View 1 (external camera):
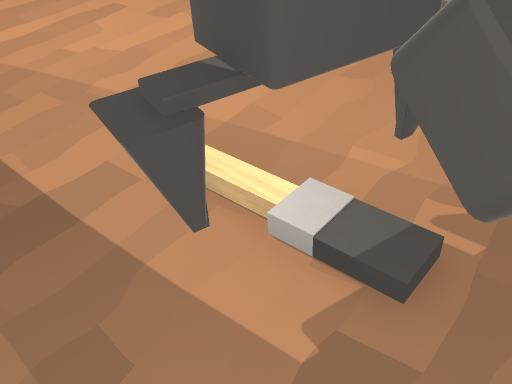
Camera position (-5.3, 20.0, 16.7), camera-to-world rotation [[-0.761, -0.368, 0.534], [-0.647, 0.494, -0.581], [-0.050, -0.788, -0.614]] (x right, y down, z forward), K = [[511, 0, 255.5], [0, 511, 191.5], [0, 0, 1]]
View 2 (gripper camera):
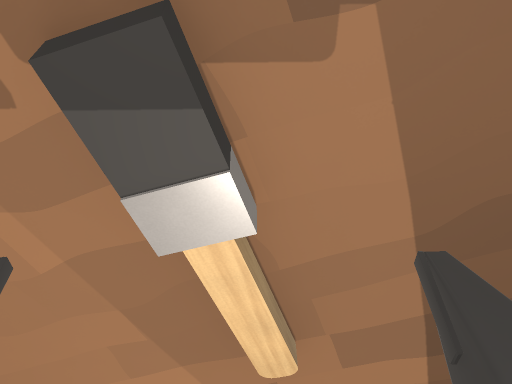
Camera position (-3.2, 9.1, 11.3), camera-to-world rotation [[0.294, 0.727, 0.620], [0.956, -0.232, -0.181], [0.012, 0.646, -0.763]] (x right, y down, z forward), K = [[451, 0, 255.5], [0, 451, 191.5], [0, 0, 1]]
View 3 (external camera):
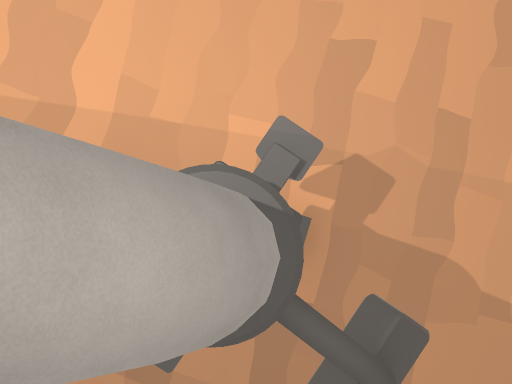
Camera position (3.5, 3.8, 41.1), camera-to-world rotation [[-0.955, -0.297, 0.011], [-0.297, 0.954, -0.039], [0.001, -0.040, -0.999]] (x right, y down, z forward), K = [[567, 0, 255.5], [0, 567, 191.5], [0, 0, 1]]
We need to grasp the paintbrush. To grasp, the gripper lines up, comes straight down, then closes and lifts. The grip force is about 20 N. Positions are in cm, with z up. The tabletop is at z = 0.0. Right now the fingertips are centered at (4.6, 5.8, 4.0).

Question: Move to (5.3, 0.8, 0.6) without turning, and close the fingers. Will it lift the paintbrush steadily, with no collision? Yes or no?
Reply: No
